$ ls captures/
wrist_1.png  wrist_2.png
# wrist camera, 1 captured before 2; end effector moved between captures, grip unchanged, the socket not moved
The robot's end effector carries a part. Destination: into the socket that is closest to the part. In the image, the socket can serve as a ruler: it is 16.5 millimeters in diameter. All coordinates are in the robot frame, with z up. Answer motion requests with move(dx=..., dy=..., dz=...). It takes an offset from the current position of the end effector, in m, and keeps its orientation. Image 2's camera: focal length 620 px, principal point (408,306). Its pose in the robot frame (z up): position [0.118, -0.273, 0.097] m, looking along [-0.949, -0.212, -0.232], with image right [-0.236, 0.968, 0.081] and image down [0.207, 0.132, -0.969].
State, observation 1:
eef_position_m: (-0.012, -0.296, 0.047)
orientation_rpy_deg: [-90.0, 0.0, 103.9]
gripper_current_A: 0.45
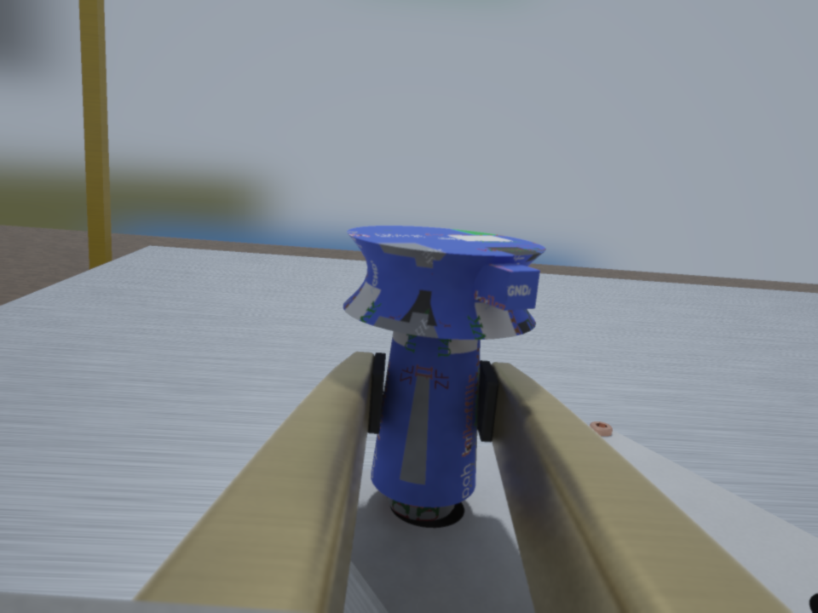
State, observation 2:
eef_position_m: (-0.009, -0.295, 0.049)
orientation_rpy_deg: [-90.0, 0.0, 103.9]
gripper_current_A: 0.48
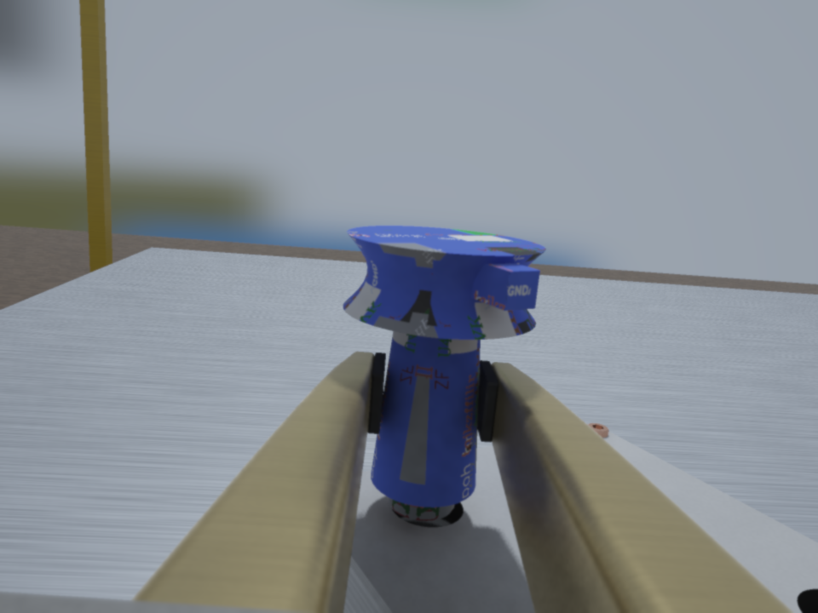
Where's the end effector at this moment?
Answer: (-0.009, -0.295, 0.049)
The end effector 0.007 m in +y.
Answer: move(dx=0.000, dy=0.007, dz=0.000)
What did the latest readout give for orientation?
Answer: [-90.0, 0.0, 103.9]
